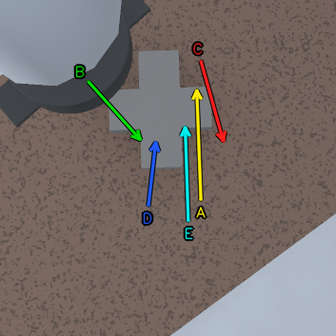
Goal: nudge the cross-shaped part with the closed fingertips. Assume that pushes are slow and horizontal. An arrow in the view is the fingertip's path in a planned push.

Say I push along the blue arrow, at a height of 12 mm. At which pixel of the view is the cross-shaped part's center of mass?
(160, 110)

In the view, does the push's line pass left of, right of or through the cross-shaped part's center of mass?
Through it

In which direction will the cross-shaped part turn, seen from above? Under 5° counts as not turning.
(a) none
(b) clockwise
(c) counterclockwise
a
